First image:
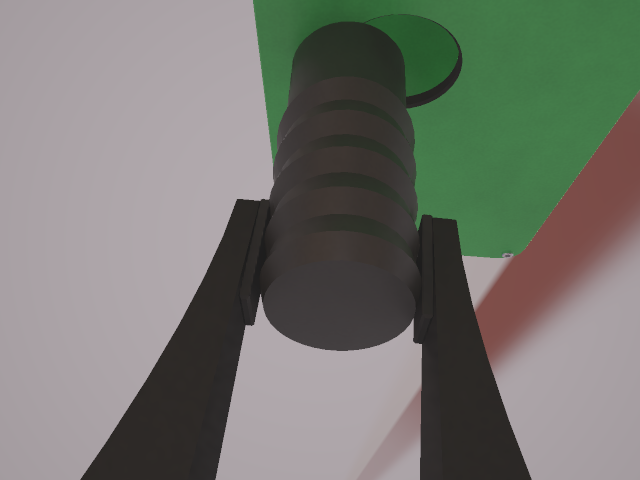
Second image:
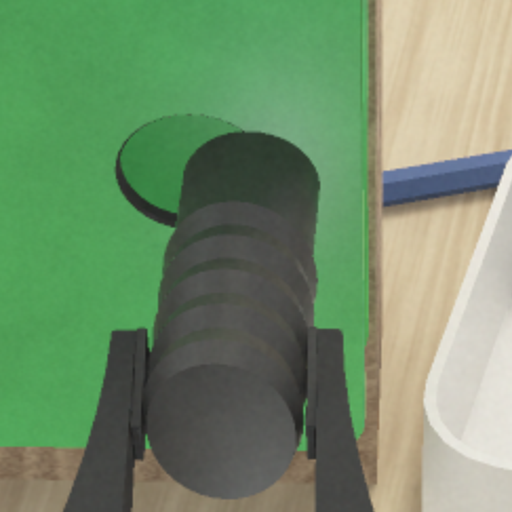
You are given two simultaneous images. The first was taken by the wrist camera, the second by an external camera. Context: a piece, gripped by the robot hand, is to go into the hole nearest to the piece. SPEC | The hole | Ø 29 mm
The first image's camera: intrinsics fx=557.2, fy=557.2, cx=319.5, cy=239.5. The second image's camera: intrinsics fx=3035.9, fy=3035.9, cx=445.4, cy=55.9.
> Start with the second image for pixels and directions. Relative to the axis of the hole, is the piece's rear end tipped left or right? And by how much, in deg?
left, 1°
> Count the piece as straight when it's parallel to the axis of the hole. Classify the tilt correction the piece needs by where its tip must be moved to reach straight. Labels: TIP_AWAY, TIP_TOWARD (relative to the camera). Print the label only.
TIP_AWAY
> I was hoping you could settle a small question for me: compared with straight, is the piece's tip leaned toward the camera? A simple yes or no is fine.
Yes
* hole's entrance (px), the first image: (397, 66)
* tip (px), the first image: (348, 66)
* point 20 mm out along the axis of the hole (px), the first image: (395, 132)
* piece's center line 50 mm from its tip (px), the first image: (341, 245)
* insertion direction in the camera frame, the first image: [0.09, -0.88, 0.47]
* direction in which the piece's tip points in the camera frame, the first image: [0.05, -0.85, 0.53]
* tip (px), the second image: (252, 177)
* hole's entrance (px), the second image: (192, 173)
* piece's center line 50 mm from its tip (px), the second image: (228, 373)
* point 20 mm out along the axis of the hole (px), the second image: (185, 243)
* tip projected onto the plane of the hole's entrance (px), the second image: (252, 173)
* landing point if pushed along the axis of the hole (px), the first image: (348, 63)
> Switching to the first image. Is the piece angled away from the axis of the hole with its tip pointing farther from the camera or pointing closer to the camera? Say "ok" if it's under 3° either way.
farther
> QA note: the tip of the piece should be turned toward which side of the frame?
Right
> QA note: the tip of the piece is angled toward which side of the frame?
Left
